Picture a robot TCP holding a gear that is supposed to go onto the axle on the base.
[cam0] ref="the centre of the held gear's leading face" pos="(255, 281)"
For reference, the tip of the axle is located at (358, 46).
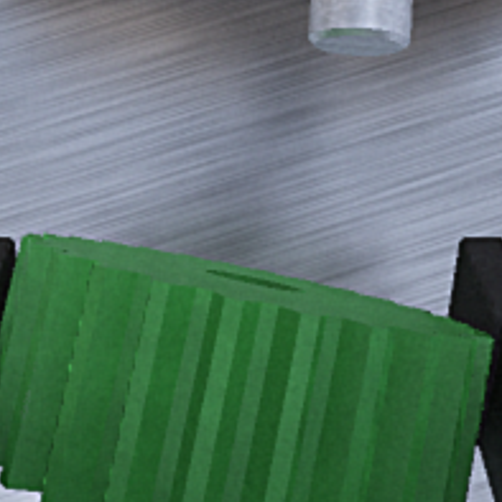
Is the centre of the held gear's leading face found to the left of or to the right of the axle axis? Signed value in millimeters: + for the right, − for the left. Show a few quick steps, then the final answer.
Leading end at (255, 281), axle at (358, 46)
Gap along the axis ≈ 28.5 mm
Pushed straight on, it lands at (271, 51)
Its miss has a component of 86.5 px to the left
Scale that way ≈ 8.24 px/mm
Offset = 86.5 / 8.24 = 10.5 mm
Answer: -10.5
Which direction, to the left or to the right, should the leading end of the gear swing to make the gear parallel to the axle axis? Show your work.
Leading end at (255, 281)
20 mm back along its center line: (221, 446)
If it were straight, that would be at (244, 449)
The difference has a component of 22.4 px to the left
At about 8.34 px/mm, that's 22.4 / 8.34 = 2.7 mm
Its tail end leans asin(2.7 / 20) = 8° that way, so its leading end points to the right
Answer: left
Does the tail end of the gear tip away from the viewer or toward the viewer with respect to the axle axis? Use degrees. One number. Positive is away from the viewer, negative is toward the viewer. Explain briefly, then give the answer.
If it were straight, the gear would be seen about 94° from end-on
It's seen about 94° from end-on
Its tail end leans 94 - 94 = 0°
Answer: 0
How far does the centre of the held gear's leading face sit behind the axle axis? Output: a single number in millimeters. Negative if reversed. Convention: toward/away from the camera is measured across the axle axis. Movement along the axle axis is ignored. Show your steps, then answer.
Leading end at (255, 281), axle at (358, 46)
Gap along the axis ≈ 28.5 mm
Pushed straight on, it lands at (271, 51)
Its miss has a component of 9.9 px away from the viewer
Scale that way ≈ 1.78 px/mm
Offset = 9.9 / 1.78 = 5.6 mm
Answer: 5.6
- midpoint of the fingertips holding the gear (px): (236, 296)
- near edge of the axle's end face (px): (361, 36)
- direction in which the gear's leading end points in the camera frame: [0.20, -0.97, 0.10]
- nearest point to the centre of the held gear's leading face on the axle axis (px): (344, 291)
